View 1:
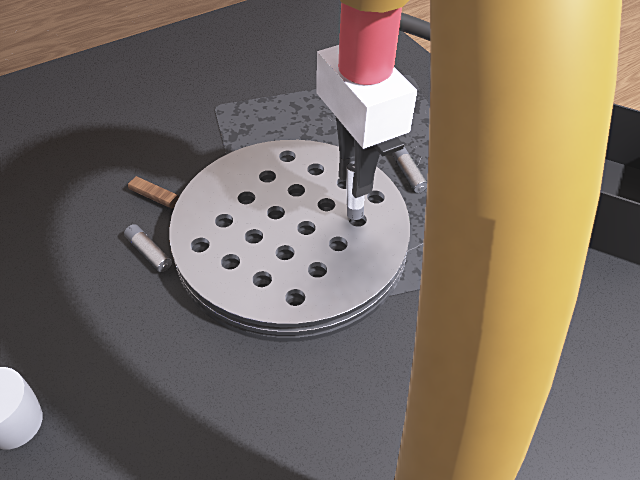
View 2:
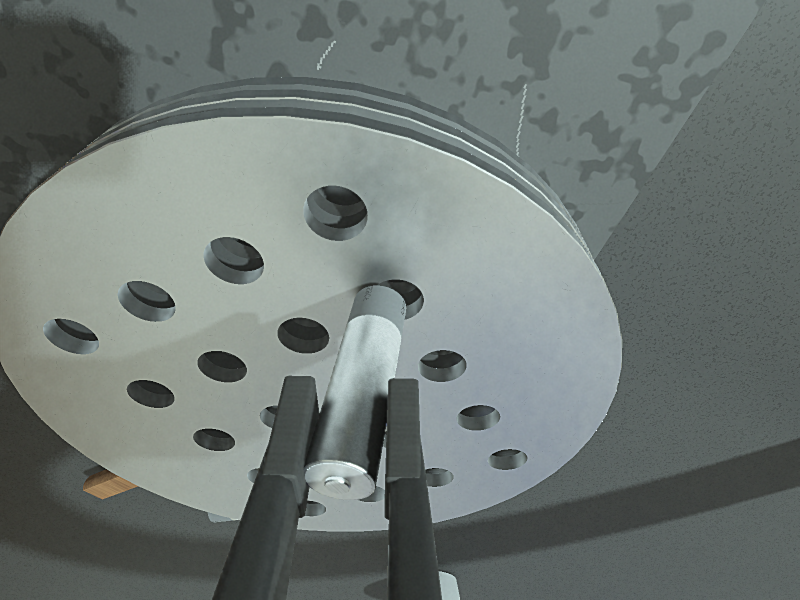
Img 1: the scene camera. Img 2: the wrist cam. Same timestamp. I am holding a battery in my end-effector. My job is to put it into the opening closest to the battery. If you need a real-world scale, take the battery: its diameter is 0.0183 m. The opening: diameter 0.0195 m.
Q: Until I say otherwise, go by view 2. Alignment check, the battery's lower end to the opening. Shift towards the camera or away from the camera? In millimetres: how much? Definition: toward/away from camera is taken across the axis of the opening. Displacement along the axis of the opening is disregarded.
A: 0 mm

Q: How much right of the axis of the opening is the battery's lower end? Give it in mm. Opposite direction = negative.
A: -6

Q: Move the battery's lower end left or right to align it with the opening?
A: Right

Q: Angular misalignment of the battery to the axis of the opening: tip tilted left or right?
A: Right

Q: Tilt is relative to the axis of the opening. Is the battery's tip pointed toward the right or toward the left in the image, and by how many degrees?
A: Toward the right, 7°

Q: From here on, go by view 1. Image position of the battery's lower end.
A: (355, 214)

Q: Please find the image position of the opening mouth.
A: (357, 219)

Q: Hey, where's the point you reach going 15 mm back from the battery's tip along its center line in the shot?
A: (355, 203)

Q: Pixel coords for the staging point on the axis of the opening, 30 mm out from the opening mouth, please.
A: (359, 200)

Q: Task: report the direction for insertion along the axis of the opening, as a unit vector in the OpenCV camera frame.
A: [-0.01, 0.63, 0.78]

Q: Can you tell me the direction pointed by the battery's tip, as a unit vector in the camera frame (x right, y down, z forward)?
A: [0.03, 0.71, 0.71]

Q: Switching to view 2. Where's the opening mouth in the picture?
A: (396, 300)

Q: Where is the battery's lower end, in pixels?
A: (380, 305)

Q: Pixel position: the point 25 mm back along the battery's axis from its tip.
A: (367, 359)

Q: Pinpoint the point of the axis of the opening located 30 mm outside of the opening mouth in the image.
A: (394, 366)

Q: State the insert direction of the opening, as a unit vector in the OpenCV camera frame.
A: [0.01, -0.65, 0.76]

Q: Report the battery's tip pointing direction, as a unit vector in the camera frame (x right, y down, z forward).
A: [0.12, -0.63, 0.76]

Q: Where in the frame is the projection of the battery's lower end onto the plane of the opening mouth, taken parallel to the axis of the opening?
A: (380, 300)

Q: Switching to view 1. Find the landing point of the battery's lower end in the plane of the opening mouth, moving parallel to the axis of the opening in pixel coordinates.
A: (355, 216)
